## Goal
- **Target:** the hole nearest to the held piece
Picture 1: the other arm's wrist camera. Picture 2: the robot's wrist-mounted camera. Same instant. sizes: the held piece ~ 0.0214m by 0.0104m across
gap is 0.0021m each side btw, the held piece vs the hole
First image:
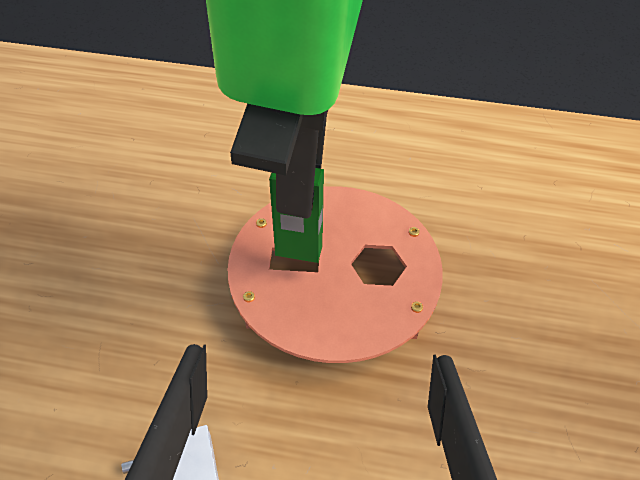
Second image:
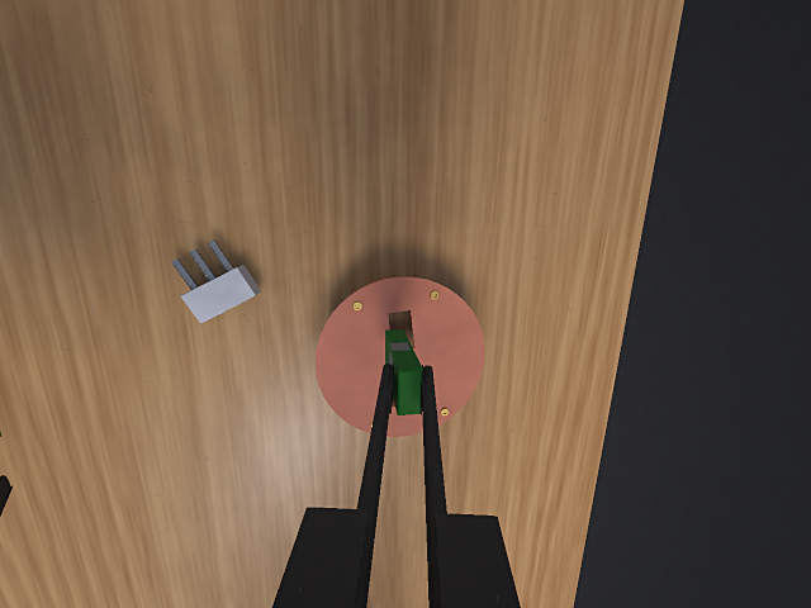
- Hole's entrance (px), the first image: [294, 259]
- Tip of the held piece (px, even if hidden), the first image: [299, 251]
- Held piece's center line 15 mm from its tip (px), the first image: [298, 232]
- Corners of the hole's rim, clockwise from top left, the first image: [271, 247], [320, 250], [318, 272], [268, 269]
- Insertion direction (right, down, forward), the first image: [-0.01, 0.63, 0.78]
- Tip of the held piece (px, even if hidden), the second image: [393, 347]
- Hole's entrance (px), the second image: [401, 331]
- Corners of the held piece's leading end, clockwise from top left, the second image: [386, 331], [401, 330], [401, 362], [386, 363]
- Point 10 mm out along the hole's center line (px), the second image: [404, 336]
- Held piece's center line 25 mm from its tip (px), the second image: [400, 364]
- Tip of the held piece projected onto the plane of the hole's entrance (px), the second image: [390, 337]
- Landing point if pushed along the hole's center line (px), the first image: [299, 271]

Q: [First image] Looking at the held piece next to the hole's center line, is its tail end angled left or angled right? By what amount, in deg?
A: 0°

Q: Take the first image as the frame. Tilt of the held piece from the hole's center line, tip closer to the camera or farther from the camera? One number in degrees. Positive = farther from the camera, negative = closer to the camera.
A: 0

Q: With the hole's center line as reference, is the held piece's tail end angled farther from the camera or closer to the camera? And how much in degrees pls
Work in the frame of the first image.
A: 0°

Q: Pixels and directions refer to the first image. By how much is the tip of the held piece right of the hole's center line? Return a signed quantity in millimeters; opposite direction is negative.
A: 2.3

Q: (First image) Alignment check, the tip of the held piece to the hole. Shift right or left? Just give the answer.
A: Left

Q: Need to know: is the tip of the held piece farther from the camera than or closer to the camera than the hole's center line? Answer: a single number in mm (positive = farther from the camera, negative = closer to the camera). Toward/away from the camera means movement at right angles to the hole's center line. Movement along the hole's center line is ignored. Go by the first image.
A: -7.7

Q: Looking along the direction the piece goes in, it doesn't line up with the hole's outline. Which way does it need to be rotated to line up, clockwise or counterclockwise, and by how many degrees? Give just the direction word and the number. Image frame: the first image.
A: counterclockwise 8
